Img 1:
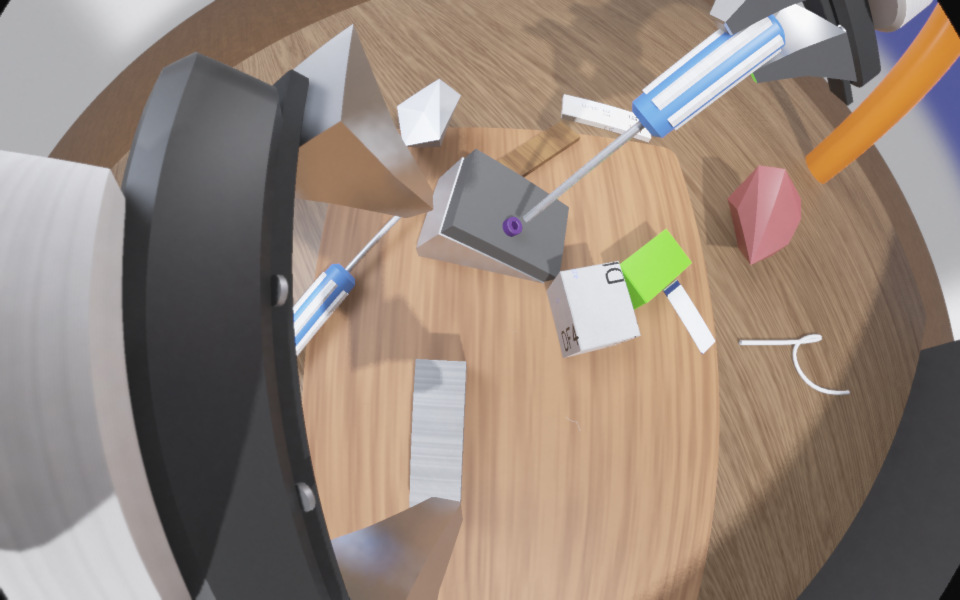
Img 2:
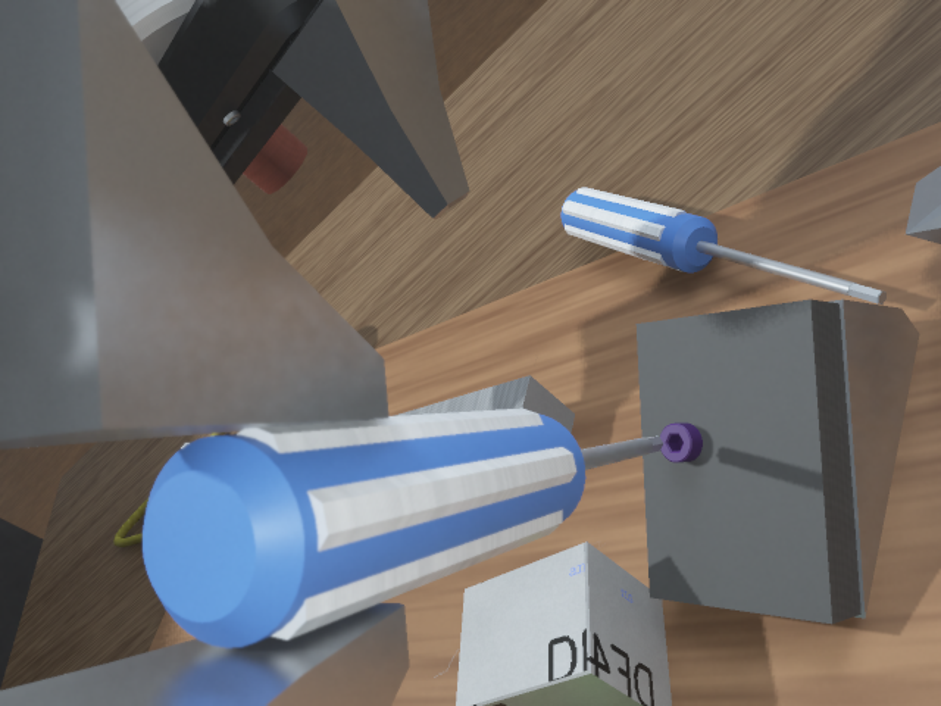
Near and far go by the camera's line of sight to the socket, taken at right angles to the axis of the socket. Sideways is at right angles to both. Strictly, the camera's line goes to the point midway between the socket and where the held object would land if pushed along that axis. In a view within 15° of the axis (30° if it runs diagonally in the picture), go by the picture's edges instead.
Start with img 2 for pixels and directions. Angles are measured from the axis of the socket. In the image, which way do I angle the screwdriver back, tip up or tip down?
Tip down
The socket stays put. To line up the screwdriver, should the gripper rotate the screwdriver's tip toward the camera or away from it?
Rotate the tip 22° toward the camera.
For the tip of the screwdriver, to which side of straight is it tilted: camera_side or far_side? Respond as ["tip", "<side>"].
["tip", "far_side"]
